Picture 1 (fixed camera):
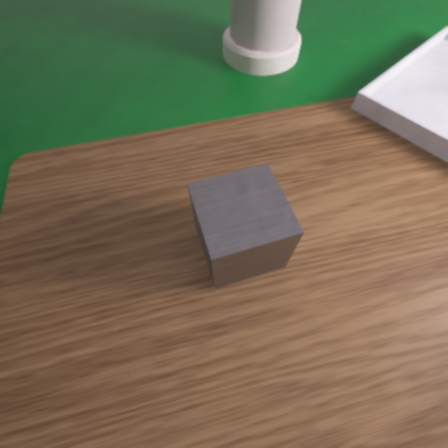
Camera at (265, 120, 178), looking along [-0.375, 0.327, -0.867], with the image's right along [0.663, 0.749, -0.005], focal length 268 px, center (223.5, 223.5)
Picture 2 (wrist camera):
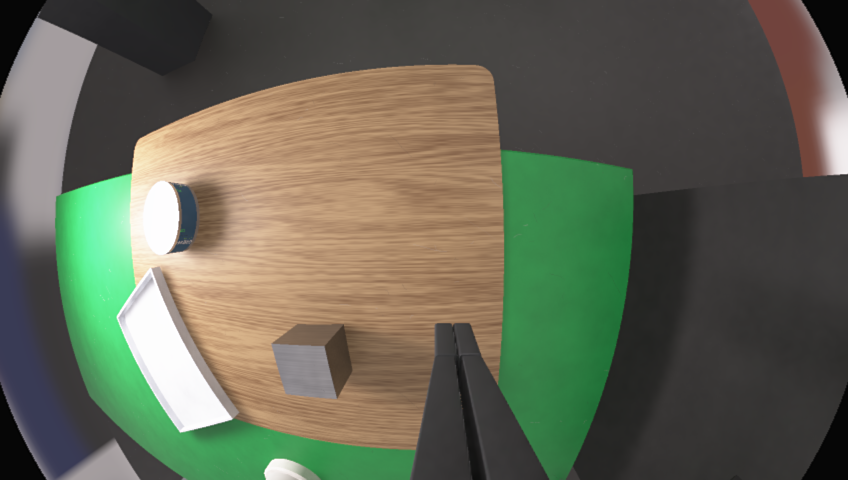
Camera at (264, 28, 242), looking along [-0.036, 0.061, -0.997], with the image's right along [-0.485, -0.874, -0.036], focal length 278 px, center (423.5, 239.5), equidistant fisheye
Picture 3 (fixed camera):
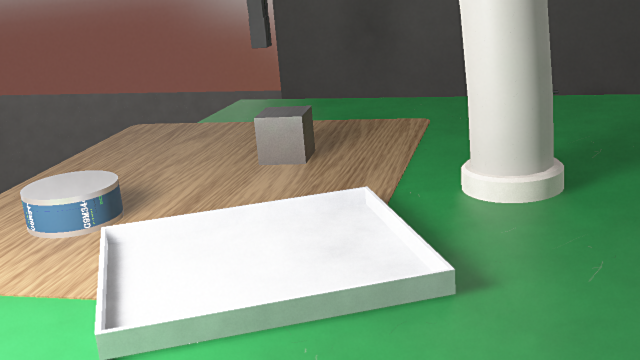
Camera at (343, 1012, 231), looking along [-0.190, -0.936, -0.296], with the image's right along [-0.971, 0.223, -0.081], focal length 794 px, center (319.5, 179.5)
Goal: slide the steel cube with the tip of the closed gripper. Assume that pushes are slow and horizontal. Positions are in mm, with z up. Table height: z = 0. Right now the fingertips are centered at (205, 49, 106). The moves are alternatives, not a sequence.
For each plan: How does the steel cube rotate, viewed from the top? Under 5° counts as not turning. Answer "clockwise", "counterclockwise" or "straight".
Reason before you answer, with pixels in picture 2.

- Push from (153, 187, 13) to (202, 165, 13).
Center of mass: (314, 359)
Path: (347, 398) to (336, 352)
Looking along the push, its line passes 19 mm right of the center of mass.
Pushing on the right turns it counterclockwise.
Answer: counterclockwise

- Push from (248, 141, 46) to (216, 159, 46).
Center of mass: (314, 359)
Path: (316, 312) to (321, 353)
Looking along the push, its line passes 18 mm left of the center of mass.
Pushing on the left turns it clockwise.
Answer: clockwise

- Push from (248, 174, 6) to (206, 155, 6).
Center of mass: (314, 359)
Path: (308, 312) to (345, 342)
Looking along the push, its line passes 25 mm left of the center of mass.
Pushing on the left turns it clockwise.
Answer: clockwise
